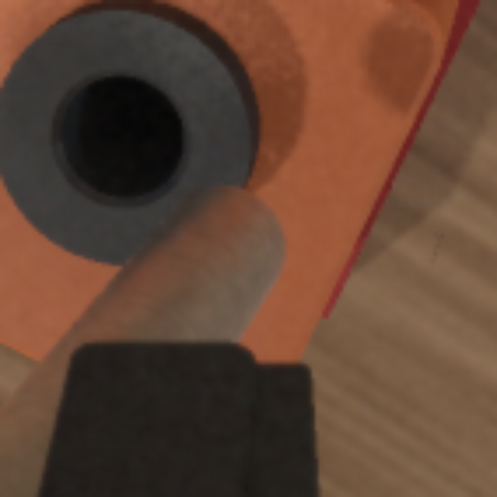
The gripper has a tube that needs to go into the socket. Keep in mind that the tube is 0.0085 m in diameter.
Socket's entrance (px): [120, 139]
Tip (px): [224, 245]
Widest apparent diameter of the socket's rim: 126 px
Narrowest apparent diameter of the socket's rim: 119 px
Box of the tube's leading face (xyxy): [163, 184, 285, 306]
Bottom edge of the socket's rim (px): [121, 200]
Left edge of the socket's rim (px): [58, 137]
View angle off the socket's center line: 22.3°
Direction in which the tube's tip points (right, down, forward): [0.17, -0.12, 0.98]
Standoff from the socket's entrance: 9.5 mm
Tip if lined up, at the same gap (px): [85, 181]

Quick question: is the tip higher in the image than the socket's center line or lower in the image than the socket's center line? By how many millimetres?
Lower, 4.2 mm

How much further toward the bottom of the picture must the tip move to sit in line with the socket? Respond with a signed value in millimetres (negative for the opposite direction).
-4.2

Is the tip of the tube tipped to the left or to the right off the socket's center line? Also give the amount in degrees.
Right, 3.6°

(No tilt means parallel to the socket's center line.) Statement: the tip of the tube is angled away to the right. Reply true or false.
true
